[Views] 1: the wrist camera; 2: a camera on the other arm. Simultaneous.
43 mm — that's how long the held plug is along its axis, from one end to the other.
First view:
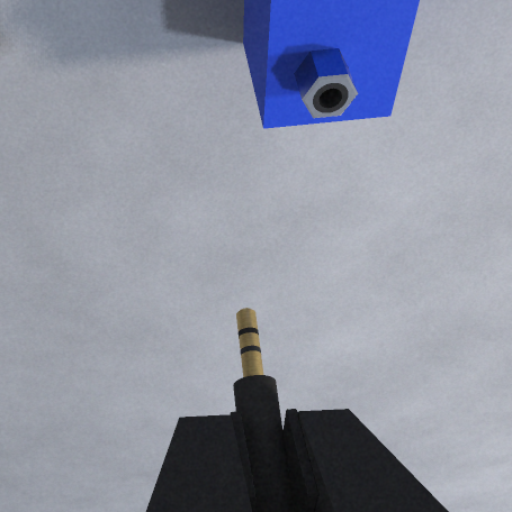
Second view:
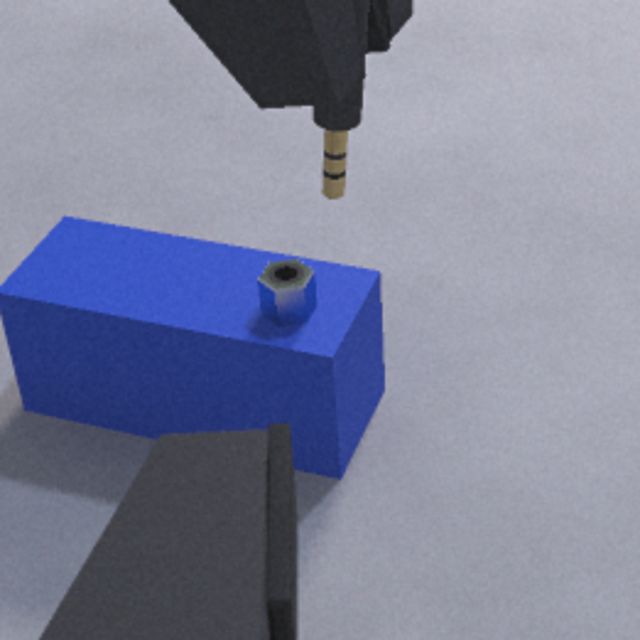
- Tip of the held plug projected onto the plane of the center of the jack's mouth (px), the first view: [223, 182]
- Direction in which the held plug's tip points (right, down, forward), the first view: [-0.06, -0.88, 0.47]
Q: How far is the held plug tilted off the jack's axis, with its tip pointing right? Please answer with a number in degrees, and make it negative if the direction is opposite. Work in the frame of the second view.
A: -5
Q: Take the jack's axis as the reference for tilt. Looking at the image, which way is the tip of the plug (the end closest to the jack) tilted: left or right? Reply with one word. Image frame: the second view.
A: left
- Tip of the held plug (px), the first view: [245, 311]
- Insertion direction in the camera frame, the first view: [-0.09, -0.82, 0.56]
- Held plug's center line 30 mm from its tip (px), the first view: [266, 477]
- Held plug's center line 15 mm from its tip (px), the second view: [337, 111]
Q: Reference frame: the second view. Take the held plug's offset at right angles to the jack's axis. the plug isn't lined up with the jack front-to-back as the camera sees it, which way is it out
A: forward, toward the camera
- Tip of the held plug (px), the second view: [333, 194]
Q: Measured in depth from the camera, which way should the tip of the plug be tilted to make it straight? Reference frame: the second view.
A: Toward the camera
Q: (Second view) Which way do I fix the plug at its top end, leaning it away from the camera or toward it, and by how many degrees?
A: Away from the camera, 4°
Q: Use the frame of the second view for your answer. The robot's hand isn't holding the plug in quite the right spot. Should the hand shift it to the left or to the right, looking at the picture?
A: It should shift it to the left.
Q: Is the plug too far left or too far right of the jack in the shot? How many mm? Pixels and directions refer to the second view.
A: Right, 8.7 mm
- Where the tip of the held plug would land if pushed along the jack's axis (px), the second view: [343, 361]
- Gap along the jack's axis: 32.8 mm
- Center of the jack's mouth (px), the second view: [286, 273]
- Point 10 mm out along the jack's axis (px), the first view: [342, 134]
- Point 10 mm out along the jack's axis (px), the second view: [281, 227]
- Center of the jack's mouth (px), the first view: [330, 98]
